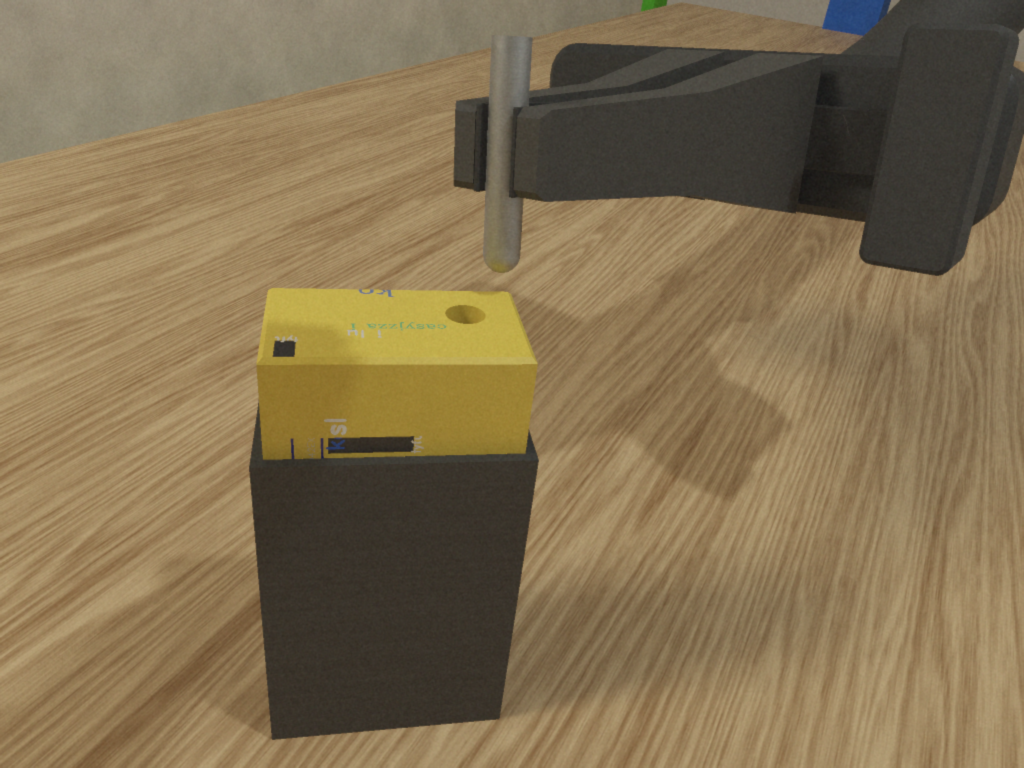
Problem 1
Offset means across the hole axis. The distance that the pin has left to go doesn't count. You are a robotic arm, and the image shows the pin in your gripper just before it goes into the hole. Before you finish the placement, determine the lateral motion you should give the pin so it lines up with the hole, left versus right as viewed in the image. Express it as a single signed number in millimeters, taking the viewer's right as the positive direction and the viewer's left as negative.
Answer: -6.7 mm
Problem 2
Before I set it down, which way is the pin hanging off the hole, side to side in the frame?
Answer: Right
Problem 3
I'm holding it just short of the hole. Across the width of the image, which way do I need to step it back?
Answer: To the left.
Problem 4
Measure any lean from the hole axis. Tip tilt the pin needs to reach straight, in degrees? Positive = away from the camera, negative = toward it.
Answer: +11°
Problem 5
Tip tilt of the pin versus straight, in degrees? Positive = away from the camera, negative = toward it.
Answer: -11°
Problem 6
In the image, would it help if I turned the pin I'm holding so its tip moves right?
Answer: No
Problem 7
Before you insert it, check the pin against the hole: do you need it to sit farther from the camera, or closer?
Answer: Closer
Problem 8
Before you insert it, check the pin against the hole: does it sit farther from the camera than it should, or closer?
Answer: Farther
